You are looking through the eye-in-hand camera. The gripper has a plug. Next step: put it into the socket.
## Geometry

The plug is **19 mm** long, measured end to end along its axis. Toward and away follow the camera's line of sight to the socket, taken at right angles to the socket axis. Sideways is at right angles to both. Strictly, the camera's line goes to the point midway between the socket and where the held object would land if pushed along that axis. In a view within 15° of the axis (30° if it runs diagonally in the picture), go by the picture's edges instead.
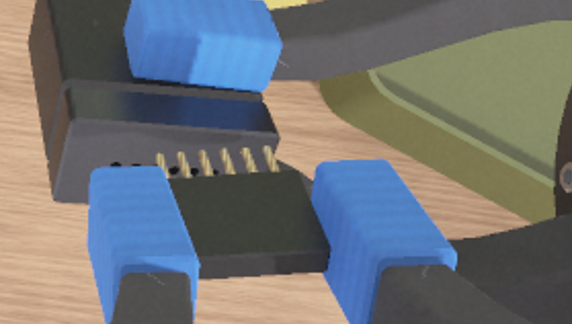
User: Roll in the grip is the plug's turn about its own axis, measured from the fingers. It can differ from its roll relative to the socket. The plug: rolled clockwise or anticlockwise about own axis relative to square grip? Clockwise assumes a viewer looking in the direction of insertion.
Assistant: Anticlockwise

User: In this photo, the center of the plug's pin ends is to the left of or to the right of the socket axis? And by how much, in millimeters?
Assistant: Right, 6 mm

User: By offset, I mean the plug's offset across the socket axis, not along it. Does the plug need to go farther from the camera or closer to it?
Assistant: Farther from the camera, by 6 mm.

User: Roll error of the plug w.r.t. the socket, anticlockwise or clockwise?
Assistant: Anticlockwise

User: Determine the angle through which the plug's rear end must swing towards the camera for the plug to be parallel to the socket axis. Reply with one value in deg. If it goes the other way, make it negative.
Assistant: -1

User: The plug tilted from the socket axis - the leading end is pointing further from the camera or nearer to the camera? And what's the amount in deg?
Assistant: Further, 1 deg

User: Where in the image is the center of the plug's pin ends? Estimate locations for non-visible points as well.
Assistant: (212, 152)

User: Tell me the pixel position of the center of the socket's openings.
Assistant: (164, 170)

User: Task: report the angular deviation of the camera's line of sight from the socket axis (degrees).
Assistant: 43 deg

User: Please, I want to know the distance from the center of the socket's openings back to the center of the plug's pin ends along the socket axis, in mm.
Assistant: 6 mm

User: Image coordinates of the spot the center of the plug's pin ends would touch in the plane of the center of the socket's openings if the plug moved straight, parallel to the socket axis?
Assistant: (202, 123)
